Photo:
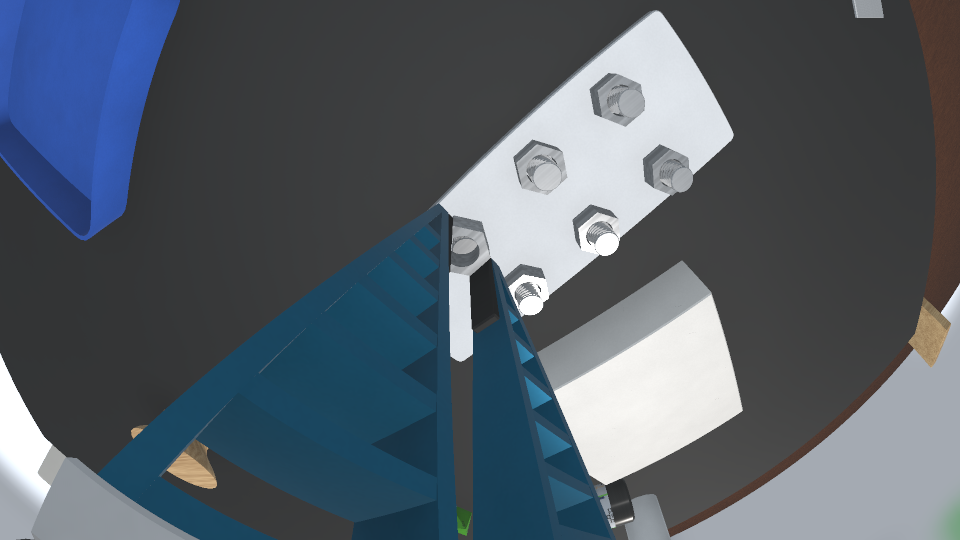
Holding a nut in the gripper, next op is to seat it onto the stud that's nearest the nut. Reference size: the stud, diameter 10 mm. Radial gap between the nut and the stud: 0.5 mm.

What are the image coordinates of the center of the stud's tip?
(466, 250)
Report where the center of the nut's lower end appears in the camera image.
(461, 239)
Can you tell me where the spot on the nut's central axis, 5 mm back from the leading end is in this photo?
(462, 246)
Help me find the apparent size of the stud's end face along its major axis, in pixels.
28 px
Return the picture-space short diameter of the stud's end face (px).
25 px
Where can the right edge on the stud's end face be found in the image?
(480, 250)
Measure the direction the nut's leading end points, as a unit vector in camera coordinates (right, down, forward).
[-0.06, -0.53, 0.85]
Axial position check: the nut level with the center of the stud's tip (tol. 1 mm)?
Yes
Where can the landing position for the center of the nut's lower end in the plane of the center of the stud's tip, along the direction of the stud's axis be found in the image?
(461, 239)
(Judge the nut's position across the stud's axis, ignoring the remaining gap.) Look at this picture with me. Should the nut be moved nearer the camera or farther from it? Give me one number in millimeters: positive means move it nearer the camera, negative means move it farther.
-4.3 mm
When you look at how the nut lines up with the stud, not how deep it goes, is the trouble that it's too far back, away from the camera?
No
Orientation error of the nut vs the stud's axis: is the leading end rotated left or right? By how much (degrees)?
0°
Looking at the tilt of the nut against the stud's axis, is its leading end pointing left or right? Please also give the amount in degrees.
0°
